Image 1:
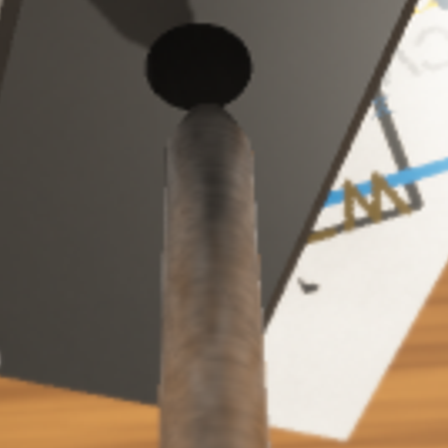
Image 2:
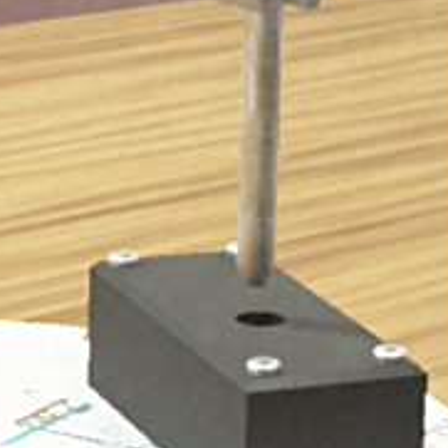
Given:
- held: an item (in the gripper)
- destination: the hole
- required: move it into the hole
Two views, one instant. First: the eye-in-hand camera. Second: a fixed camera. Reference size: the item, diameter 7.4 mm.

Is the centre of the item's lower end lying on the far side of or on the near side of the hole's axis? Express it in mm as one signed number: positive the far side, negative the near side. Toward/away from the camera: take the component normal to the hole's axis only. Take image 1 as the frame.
+1.1
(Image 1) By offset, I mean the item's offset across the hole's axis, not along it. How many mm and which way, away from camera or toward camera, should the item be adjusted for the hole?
1.1 mm toward the camera.
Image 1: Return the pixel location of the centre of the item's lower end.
(208, 122)
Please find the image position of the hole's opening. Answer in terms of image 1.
(198, 68)
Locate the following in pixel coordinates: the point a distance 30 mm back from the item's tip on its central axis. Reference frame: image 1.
(212, 378)
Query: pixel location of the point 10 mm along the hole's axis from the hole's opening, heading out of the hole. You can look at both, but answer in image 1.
(199, 133)
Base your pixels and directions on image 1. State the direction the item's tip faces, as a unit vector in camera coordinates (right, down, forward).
[0.00, -0.61, 0.79]
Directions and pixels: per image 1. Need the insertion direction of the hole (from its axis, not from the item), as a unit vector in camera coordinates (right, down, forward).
[0.00, -0.61, 0.79]
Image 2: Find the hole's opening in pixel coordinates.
(260, 318)
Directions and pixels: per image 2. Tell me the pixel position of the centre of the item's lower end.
(255, 283)
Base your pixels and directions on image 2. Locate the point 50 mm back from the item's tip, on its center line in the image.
(264, 28)
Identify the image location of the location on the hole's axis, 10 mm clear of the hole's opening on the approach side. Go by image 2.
(262, 269)
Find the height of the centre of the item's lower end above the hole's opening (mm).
6.9 mm
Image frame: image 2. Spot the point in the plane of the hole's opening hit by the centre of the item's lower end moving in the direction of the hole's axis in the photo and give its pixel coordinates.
(253, 318)
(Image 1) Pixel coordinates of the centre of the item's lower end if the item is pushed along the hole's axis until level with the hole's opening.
(207, 78)
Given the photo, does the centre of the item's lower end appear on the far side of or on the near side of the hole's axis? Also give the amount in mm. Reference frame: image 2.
Far side, 0.3 mm
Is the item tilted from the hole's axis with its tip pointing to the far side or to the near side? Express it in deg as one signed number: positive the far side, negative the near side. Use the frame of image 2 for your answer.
0
